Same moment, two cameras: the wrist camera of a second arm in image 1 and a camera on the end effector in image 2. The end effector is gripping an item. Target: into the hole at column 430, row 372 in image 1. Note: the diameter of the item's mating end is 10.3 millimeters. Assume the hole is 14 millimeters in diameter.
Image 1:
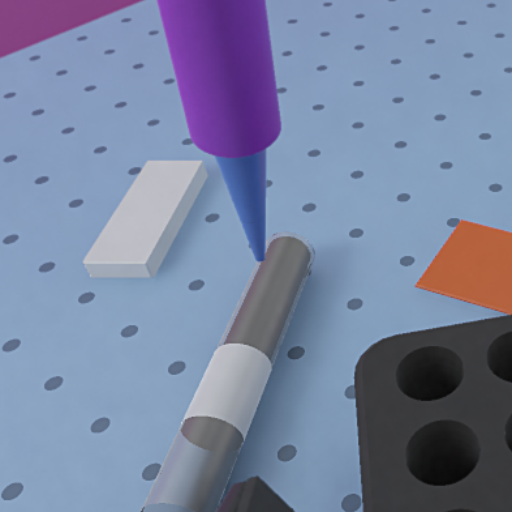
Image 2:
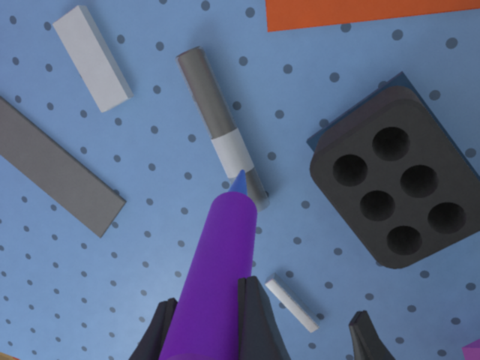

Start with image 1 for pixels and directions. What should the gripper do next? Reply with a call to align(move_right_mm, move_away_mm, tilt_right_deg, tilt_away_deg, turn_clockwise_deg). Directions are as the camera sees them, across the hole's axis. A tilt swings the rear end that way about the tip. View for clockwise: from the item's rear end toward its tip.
align(28.0, -31.0, -5, 9, 0)
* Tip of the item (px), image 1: (260,258)
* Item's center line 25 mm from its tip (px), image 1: (244,174)
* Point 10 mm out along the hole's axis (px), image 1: (425,340)
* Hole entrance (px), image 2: (349,170)
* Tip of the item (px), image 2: (242,171)
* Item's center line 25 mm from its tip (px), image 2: (236,198)
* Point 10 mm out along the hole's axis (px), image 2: (349,178)
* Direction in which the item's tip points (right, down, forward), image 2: [0.10, -0.39, 0.92]
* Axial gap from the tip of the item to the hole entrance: 13.9 mm
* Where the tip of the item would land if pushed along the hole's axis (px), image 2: (250,161)
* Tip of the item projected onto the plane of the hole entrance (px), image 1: (274,303)
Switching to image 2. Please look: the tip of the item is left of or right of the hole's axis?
Left
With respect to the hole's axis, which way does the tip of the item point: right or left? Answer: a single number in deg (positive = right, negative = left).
-10
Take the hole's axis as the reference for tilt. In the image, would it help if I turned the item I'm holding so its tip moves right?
Yes
